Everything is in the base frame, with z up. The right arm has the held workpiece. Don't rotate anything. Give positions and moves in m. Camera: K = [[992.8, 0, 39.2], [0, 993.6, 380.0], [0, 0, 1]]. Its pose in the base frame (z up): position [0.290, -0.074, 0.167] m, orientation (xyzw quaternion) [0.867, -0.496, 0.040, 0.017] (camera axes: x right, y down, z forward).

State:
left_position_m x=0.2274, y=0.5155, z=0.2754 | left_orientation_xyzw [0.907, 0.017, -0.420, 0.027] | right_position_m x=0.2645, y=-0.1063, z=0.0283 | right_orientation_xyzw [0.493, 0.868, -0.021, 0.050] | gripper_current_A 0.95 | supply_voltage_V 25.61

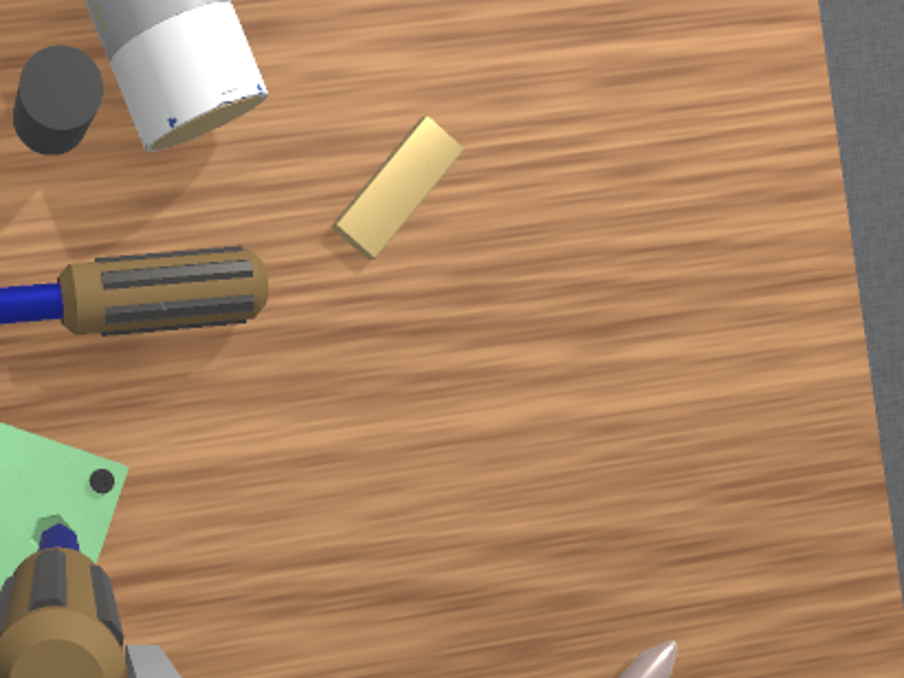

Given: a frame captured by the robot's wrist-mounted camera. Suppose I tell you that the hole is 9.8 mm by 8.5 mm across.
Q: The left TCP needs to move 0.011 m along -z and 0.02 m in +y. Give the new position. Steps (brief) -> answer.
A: Now at x=0.2274, y=0.5155, z=0.2754
Move by x=0.0000, y=0.0200, z=-0.0110
x: 0.2274 + 0.0000 = 0.2274
y: 0.5155 + 0.0200 = 0.5355
z: 0.2754 - 0.0110 = 0.2644
Final answer: x=0.2274, y=0.5355, z=0.2644
